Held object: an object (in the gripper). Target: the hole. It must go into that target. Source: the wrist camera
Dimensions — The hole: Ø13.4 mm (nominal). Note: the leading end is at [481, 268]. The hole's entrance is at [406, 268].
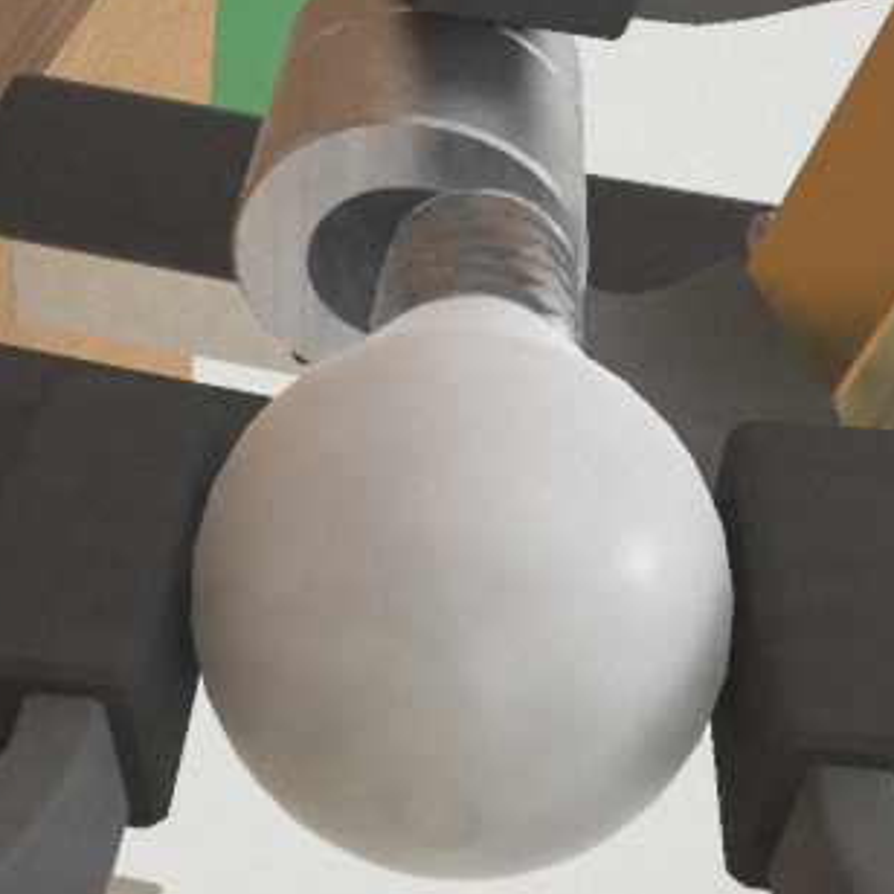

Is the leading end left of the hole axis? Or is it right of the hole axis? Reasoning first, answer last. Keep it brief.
Leading end at [481, 268], hole at [406, 268]
Gap along the axis ≈ 5.4 mm
Pushed straight in, it lands at [484, 214]
Its miss has a component of 72.1 px right
Scale that way ≈ 15.46 px/mm
Offset = 72.1 / 15.46 = 4.7 mm
=> right
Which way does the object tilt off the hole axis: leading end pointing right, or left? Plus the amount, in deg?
right, 1°
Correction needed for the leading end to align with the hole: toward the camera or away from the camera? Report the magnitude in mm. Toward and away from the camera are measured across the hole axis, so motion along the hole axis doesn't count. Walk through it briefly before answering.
Leading end at [481, 268], hole at [406, 268]
Gap along the axis ≈ 5.4 mm
Pushed straight in, it lands at [484, 214]
Its miss has a component of 61.1 px toward the camera
Scale that way ≈ 12.03 px/mm
Offset = 61.1 / 12.03 = 5.1 mm
=> away, 5.1 mm
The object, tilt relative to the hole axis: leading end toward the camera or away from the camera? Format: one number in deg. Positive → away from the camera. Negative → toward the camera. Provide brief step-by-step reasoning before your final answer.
Leading end at [481, 268]
30 mm back along its center line: [452, 657]
If it were straight, that would be at [454, 712]
The difference has a component of 49.2 px toward the camera
At about 13.27 px/mm, that's 49.2 / 13.27 = 3.7 mm
Its rear end leans asin(3.7 / 30) = 7° that way, so its leading end points away from the camera
=> 7
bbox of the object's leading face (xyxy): [387, 185, 577, 345]
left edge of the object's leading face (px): [386, 259]
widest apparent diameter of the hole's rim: 202 px
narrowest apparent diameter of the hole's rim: 154 px
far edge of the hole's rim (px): [401, 342]
